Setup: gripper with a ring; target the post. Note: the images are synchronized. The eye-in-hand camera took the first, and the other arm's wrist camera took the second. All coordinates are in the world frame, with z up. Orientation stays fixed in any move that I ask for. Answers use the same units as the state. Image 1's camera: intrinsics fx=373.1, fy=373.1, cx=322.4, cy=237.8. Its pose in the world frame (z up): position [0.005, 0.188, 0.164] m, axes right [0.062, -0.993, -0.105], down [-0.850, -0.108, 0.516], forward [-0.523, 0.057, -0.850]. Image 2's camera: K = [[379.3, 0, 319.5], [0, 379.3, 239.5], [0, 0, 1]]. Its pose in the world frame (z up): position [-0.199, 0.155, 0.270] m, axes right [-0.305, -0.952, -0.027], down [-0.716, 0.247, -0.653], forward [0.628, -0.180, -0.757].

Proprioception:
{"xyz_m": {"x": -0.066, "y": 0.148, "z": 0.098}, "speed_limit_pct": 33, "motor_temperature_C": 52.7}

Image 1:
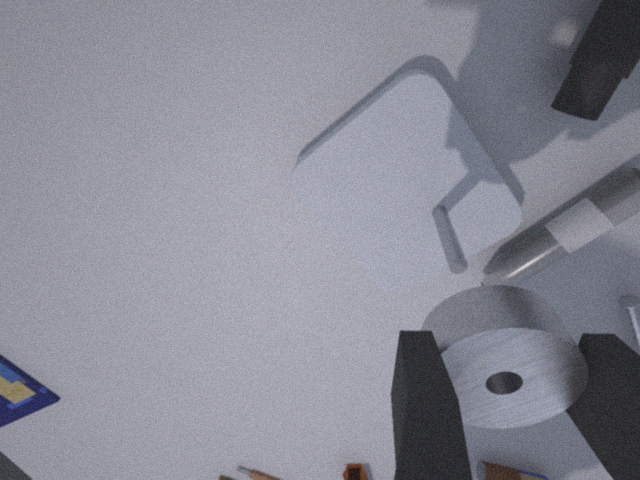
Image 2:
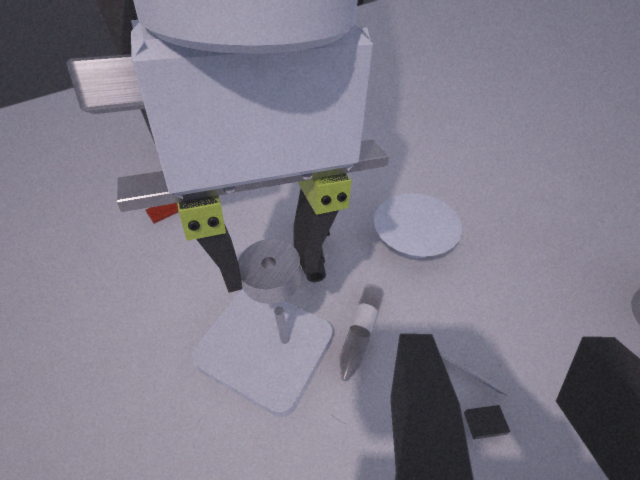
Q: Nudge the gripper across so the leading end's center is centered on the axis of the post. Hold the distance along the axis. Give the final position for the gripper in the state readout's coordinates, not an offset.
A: {"x": -0.068, "y": 0.148, "z": 0.098}

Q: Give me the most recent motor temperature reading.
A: 52.7 C
